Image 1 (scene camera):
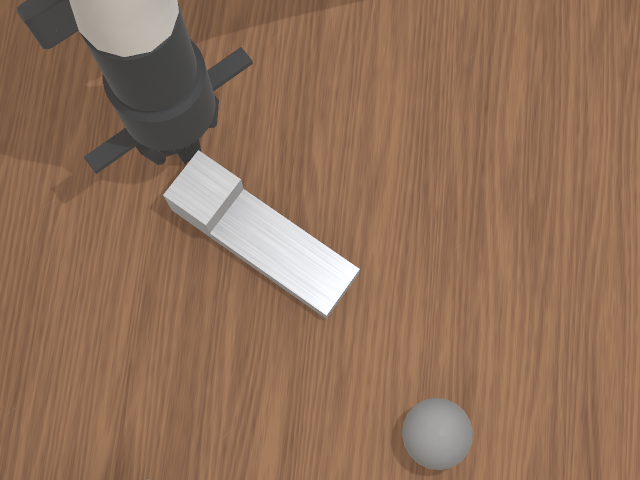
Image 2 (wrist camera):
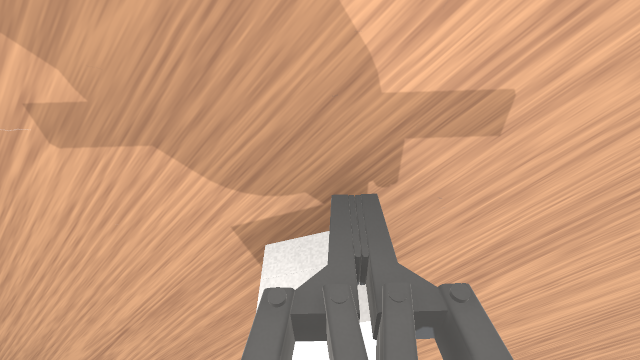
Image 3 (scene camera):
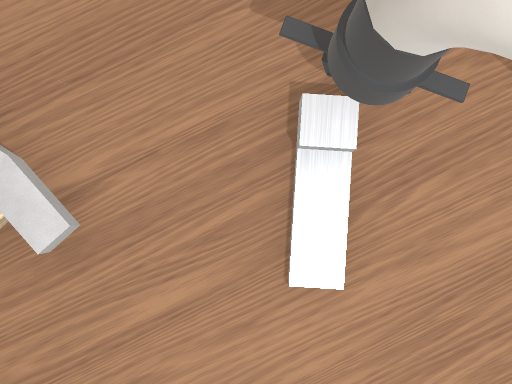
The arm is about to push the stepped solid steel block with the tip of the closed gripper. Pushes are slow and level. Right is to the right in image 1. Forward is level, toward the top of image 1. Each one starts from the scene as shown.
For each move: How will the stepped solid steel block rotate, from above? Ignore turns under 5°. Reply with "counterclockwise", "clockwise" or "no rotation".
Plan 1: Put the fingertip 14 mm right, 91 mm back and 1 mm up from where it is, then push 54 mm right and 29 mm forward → counterclockwise
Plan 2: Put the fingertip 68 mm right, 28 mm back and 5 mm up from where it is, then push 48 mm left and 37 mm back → counterclockwise
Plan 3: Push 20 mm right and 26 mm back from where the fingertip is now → no rotation
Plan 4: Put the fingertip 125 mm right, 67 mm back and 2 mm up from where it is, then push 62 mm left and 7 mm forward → clockwise
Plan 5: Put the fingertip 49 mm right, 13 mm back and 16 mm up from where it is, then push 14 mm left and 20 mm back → counterclockwise
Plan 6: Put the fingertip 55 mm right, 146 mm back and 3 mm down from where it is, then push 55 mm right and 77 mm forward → counterclockwise
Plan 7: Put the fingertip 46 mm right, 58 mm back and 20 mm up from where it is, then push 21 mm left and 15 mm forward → no rotation
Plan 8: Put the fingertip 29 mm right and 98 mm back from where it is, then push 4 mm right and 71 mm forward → clockwise
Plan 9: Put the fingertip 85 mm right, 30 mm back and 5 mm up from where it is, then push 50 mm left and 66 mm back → clockwise
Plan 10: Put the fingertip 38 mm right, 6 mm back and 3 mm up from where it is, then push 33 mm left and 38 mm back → counterclockwise
